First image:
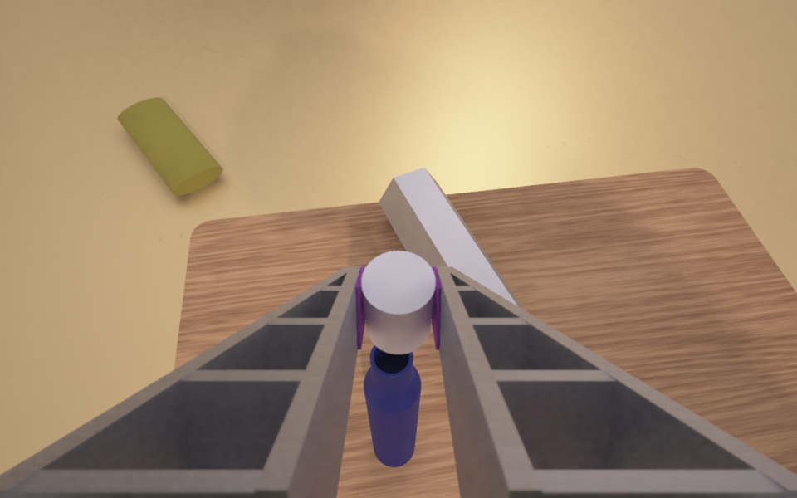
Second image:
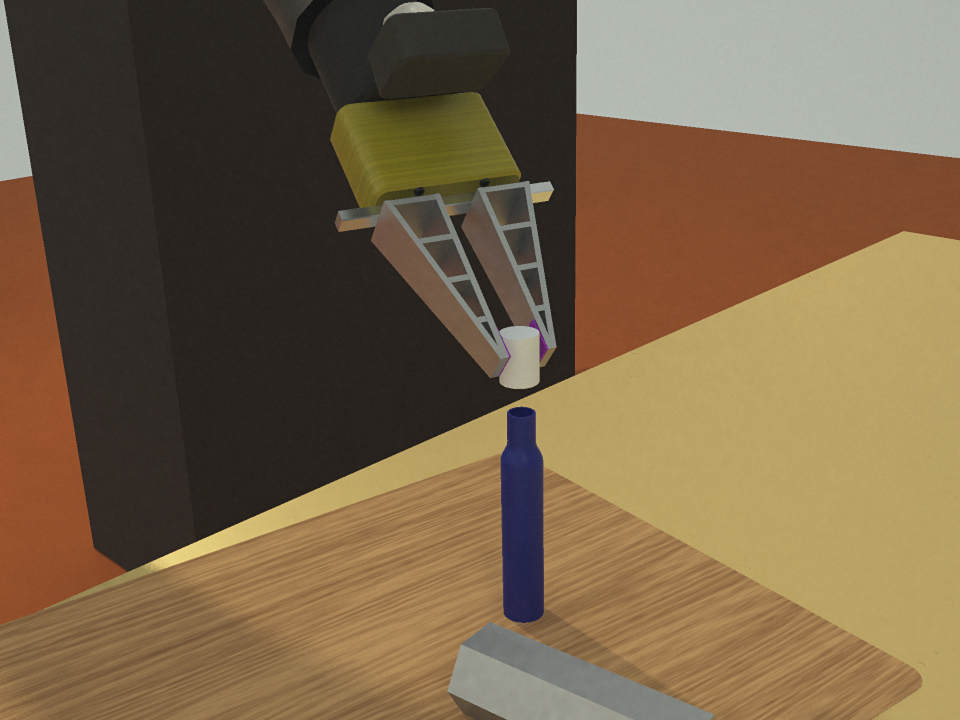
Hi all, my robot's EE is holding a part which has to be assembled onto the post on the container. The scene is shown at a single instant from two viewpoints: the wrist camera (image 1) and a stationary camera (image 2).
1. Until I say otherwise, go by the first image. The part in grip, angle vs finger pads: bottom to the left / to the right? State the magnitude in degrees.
0 degrees
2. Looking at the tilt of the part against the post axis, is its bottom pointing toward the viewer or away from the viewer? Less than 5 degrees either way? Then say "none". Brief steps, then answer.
Bottom at (398, 324)
20 mm back along its center line: (398, 287)
If it were straight, that would be at (398, 287)
The difference has a component of 0.0 px away from the viewer
At about 3.53 px/mm, that's 0.0 / 3.53 = 0.0 mm
Its top leans asin(0.0 / 20) = 0° that way
So: none
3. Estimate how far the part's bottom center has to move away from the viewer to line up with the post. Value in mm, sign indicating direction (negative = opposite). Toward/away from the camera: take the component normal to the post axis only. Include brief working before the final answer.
The first image: bottom at (398, 324), post at (391, 356)
The second image: bottom at (519, 381), post at (521, 412)
Let g be the gap along the axis, d the offset away from the first image's camera, and s the offset to the right in the first image
s ≈ 2.1 mm
In the first image it looks 8.5 mm out along the axis: 0.39 g + 0.92 d - 0.02 s = 8.5
In the second image it looks 13.5 mm out along the axis: 0.92 g - 0.34 d - 0.2 s = 13.5
Solving: g = 16.0 mm, d = 2.5 mm
So: -2.5
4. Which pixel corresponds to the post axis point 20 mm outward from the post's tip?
(390, 326)
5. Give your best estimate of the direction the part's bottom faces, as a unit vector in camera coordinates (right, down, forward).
[0.00, 0.58, 0.82]
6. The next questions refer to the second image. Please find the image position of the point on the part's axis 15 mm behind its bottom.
(519, 350)
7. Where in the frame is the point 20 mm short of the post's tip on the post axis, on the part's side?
(520, 371)
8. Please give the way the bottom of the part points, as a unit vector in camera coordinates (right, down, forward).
[0.02, 0.93, 0.36]
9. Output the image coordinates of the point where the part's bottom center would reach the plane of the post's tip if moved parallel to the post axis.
(519, 415)
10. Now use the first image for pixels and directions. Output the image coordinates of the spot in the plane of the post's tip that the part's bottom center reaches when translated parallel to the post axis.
(398, 348)
